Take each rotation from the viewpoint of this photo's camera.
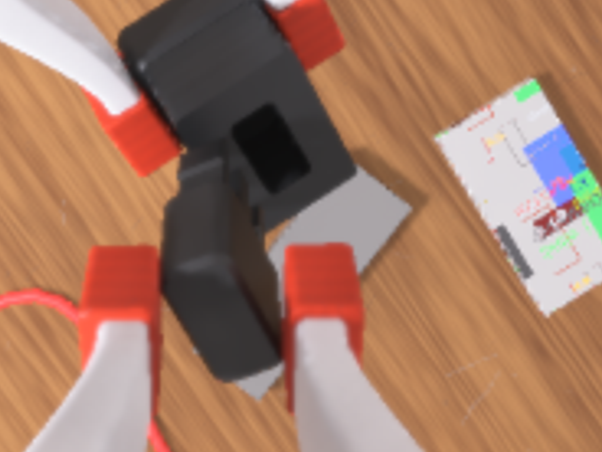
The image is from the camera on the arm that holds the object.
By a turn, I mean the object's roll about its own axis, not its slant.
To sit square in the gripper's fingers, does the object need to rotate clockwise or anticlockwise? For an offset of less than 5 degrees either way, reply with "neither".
clockwise
